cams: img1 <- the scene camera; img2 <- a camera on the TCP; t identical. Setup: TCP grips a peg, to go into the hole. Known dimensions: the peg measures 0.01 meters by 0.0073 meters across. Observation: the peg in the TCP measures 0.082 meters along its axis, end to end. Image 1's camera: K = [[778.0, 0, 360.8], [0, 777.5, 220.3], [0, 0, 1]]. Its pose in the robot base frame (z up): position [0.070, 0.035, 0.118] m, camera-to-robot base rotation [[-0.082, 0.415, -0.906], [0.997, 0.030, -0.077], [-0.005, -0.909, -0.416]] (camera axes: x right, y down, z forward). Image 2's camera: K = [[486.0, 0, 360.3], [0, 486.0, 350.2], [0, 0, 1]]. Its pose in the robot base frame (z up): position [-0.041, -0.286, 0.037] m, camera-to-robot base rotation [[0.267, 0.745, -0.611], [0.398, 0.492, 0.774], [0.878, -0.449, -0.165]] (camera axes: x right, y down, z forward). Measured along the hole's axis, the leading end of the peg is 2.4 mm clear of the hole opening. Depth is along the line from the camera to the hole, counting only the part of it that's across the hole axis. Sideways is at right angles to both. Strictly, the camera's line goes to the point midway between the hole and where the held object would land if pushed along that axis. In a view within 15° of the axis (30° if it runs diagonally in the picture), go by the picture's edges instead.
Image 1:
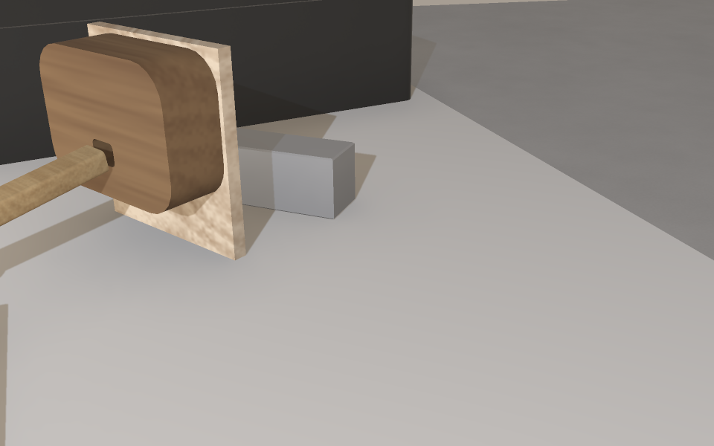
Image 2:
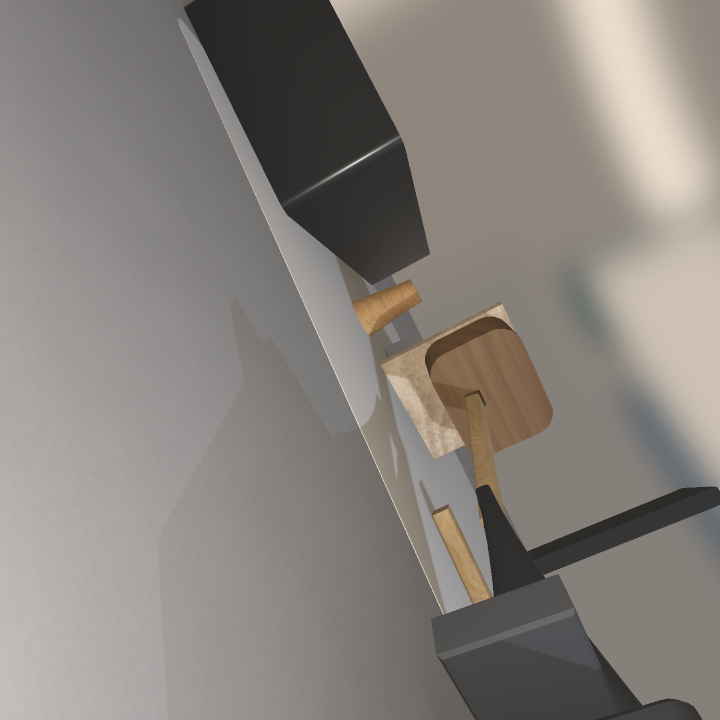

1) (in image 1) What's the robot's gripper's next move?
Tilt the peg's back end 8.1 degrees toward the top of the picture and 3.1 degrees to the near side, pivoting on its leading end. Turn it 2.7 degrees counterclockwise, as seen from its back end. Move the peg 0.9 mm toward the top of the picture. Then guide it straight in.
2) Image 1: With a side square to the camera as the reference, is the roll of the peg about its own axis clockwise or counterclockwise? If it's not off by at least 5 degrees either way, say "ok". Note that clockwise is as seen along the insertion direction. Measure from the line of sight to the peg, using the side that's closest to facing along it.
clockwise
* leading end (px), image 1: (97, 158)
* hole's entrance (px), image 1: (103, 153)
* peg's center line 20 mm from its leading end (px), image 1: (41, 185)
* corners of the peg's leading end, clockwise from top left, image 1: (84, 143), (104, 151), (109, 172), (90, 164)
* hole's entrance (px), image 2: (475, 400)
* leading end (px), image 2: (474, 403)
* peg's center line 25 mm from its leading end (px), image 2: (479, 432)
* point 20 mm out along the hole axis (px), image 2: (485, 419)
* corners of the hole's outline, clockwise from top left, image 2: (463, 395), (478, 388), (487, 405), (472, 412)
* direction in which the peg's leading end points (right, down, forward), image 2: [0.13, -0.41, 0.90]
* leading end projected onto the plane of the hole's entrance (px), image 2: (473, 401)
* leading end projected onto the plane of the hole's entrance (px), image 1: (103, 156)
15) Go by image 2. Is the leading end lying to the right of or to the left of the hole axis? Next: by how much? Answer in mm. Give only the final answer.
left, 1.0 mm
